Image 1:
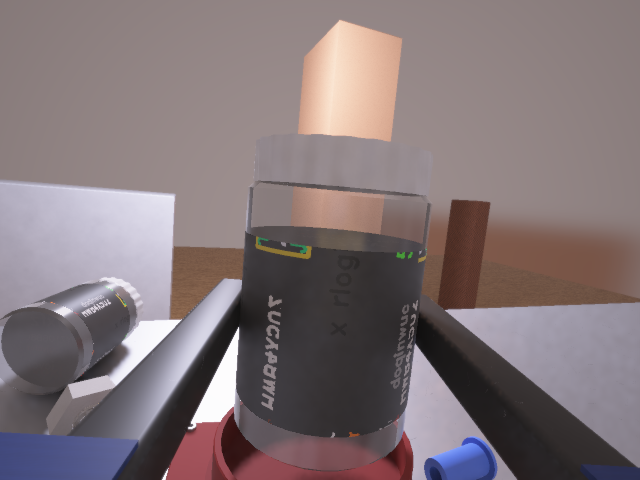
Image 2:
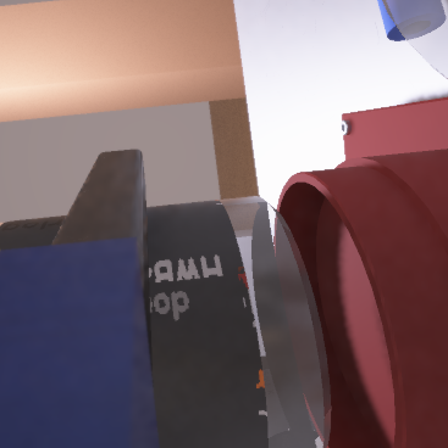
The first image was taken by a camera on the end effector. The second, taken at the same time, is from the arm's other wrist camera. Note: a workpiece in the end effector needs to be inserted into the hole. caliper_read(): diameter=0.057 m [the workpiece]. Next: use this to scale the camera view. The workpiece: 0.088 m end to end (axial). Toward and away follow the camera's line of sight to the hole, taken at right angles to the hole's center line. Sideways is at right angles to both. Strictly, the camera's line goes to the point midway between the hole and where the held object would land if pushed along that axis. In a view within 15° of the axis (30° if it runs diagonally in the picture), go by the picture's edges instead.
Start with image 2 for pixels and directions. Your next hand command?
It's lined up and straight, so slide it straight in.
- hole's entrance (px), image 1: (314, 433)
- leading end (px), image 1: (318, 412)
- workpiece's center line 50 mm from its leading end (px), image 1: (332, 269)
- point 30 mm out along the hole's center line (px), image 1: (322, 351)
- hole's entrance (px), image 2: (317, 316)
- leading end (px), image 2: (281, 318)
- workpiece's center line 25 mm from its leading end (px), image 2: (173, 329)
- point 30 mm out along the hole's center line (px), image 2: (188, 329)
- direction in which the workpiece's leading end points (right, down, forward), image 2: [0.99, -0.10, 0.00]
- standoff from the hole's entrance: 8.5 mm
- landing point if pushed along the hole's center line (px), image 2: (318, 315)
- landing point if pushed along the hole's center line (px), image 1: (316, 435)
